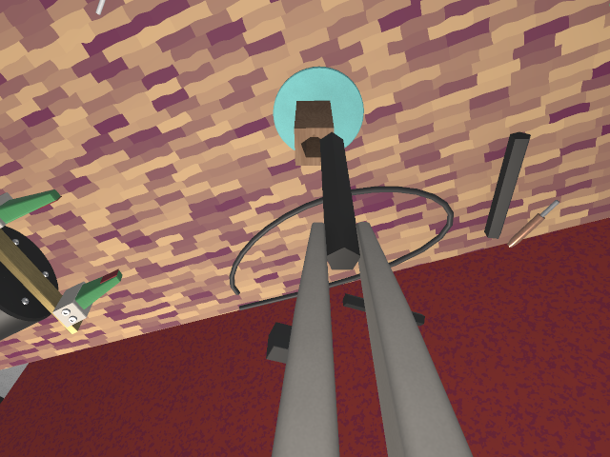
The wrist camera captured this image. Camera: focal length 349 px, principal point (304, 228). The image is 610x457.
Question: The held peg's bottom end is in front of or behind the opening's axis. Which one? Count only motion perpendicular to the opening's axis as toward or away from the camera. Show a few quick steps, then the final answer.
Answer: Tip at (331, 142), opening at (314, 147)
Gap along the axis ≈ 5.7 mm
Pushed straight in, it lands at (330, 139)
Its miss has a component of 6.9 px toward the viewer
Scale that way ≈ 1.49 px/mm
Offset = 6.9 / 1.49 = 4.6 mm
Answer: In front
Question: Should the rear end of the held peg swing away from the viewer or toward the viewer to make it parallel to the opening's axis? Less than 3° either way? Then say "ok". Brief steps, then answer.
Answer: If it were straight, the held peg would be seen about 24° from end-on
It's seen about 29° from end-on
Its rear end leans 29 - 24 = 5° away from the viewer, so its tip points toward the viewer
Answer: Toward
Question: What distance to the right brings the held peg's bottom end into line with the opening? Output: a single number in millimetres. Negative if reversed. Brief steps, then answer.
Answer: Tip at (331, 142), opening at (314, 147)
Gap along the axis ≈ 5.7 mm
Pushed straight in, it lands at (330, 139)
Its miss has a component of 17.5 px to the right
Scale that way ≈ 1.59 px/mm
Offset = 17.5 / 1.59 = 11.0 mm
Answer: -11.0
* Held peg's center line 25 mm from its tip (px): (333, 165)
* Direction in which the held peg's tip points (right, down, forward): [0.01, -0.68, 0.74]
